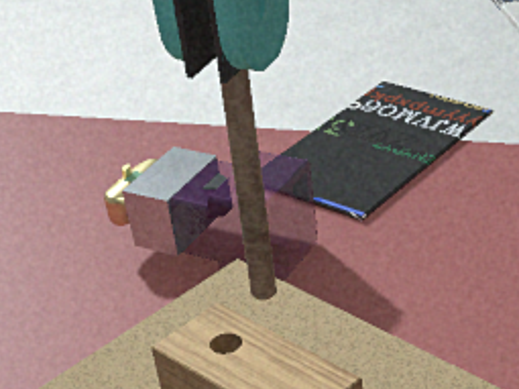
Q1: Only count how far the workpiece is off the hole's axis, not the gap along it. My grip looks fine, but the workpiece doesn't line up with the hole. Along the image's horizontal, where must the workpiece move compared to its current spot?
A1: To the left of it.
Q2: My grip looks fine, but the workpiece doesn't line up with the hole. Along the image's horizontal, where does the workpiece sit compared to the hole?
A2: To the right of it.
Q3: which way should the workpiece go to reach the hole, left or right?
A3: left
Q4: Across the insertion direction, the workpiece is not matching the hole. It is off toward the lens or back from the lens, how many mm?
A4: Toward the lens, 3 mm.
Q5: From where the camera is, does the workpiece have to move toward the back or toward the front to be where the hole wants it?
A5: back
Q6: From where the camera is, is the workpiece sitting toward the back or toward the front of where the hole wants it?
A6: front
